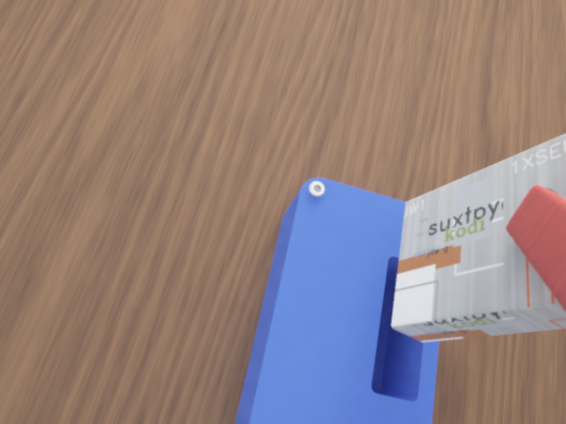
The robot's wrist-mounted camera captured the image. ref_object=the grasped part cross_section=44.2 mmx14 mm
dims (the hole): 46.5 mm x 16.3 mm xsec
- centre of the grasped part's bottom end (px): (413,268)

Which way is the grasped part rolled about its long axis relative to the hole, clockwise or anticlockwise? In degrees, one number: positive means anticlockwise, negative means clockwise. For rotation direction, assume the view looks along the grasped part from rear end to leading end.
-4
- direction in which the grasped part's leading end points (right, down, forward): [-0.53, 0.30, 0.79]
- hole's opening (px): (402,325)
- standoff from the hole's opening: 15 mm

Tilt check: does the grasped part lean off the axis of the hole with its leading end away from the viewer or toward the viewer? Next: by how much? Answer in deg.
toward, 20 degrees
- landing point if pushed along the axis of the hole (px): (393,276)
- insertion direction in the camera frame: [-0.20, 0.31, 0.93]

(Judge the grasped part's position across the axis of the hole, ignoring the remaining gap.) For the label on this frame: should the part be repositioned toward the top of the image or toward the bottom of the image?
Bottom

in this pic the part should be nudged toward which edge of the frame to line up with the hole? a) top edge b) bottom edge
b
